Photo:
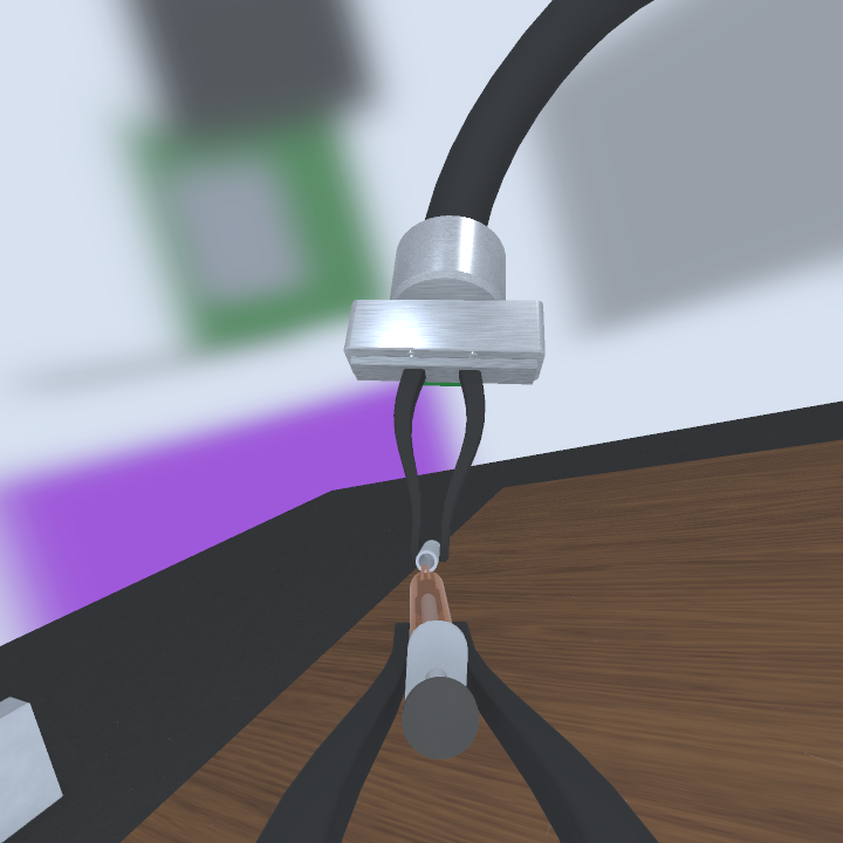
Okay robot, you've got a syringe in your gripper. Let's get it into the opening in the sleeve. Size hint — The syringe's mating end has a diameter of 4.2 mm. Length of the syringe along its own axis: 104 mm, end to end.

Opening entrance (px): (426, 561)
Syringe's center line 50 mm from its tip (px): (429, 613)
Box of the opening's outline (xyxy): [418, 553, 434, 569]
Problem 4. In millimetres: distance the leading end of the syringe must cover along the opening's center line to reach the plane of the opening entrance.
Unclear when looking along the axis: about 0 to 20 mm. A side view would help.
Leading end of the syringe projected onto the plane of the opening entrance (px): (426, 564)
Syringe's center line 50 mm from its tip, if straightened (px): (409, 603)
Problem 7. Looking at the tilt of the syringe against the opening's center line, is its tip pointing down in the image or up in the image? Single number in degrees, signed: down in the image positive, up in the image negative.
-3
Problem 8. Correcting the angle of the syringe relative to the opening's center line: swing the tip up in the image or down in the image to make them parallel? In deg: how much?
Down, 3°
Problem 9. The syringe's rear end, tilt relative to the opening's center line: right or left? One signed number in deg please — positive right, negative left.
+8
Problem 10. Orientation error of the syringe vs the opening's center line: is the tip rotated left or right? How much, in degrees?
Left, 8°
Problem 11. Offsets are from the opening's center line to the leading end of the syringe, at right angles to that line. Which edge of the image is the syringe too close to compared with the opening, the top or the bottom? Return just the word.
bottom
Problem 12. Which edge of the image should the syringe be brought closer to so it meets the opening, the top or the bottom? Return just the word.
top
